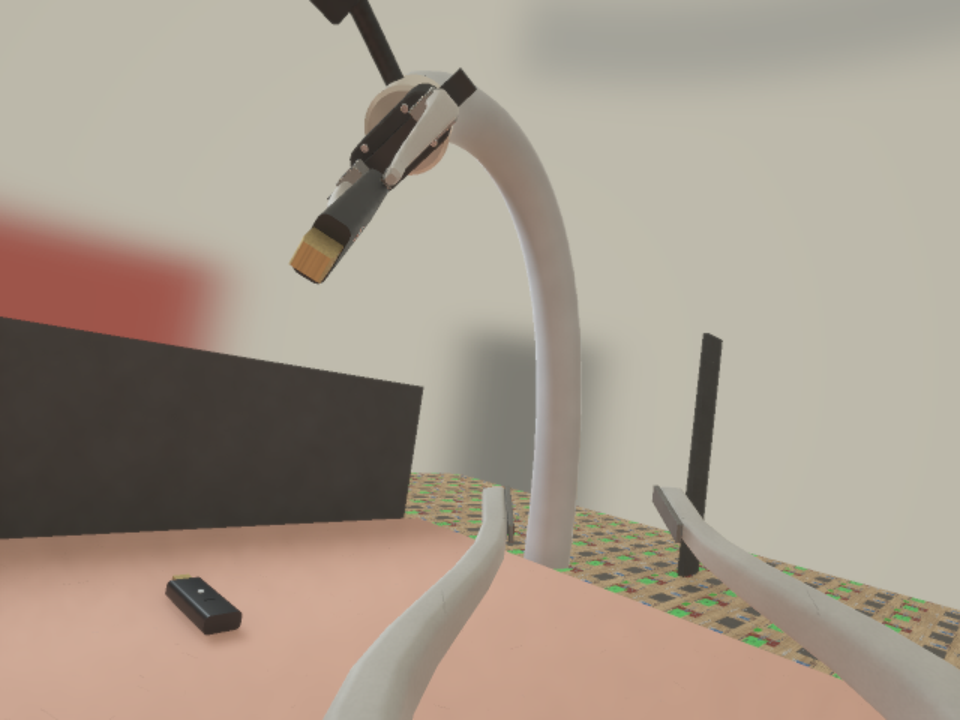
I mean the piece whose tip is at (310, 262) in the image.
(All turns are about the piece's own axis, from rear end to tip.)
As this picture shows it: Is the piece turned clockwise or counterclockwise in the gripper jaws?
counterclockwise
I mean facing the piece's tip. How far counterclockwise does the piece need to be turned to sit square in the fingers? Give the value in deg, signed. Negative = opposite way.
-14
